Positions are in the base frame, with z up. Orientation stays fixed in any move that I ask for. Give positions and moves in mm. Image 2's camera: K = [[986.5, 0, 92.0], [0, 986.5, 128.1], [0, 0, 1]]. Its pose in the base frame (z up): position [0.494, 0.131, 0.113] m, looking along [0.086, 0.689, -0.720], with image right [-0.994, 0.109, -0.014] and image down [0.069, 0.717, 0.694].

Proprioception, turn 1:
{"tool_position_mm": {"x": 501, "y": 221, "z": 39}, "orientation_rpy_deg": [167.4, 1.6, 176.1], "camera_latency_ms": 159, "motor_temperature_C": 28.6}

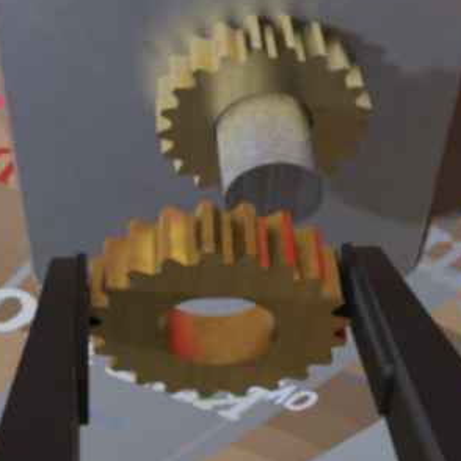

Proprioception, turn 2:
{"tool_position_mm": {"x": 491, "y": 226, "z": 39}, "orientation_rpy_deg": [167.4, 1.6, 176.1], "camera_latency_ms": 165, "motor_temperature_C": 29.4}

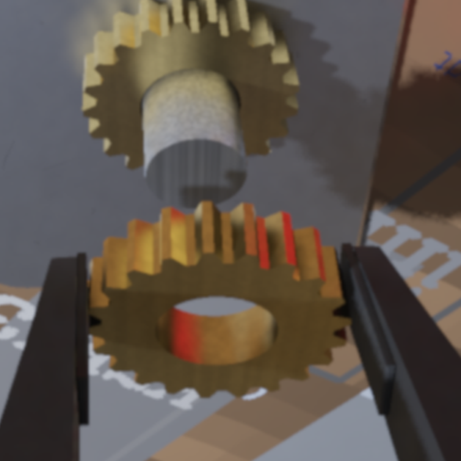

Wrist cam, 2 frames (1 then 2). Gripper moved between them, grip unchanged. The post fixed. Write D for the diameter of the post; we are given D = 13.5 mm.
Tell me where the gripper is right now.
{"x": 491, "y": 226, "z": 39}
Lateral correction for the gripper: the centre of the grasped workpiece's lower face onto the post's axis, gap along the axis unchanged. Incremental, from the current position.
{"x": 1, "y": -2, "z": 0}
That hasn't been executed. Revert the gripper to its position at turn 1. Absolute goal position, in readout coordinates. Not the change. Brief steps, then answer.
Now at {"x": 491, "y": 226, "z": 39}
Move by {"x": 10, "y": -5, "z": 0}
x: 491 + 10 = 501
y: 226 - 5 = 221
z: 39 + 0 = 39
Answer: {"x": 501, "y": 221, "z": 39}
